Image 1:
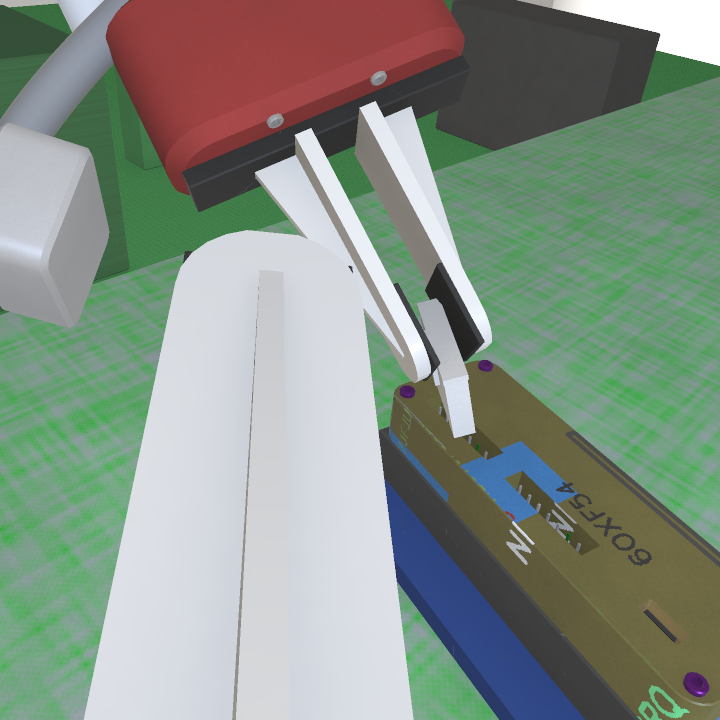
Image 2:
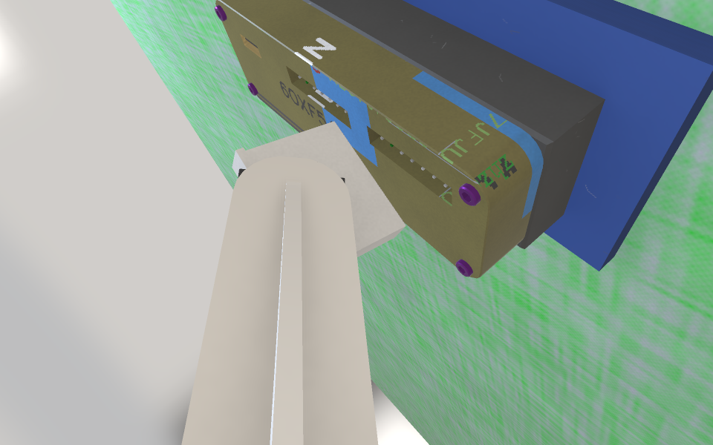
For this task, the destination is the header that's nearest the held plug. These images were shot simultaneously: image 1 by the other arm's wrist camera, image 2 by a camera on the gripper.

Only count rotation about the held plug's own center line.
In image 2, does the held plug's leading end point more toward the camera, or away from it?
away
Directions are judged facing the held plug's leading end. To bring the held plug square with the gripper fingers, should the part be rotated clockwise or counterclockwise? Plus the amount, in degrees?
15° clockwise
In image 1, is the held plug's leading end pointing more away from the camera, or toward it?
away
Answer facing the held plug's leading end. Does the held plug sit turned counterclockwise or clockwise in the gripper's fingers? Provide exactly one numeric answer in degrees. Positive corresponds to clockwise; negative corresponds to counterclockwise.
-15
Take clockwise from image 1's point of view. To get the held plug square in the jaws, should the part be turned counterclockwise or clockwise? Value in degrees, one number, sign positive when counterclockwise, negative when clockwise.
15
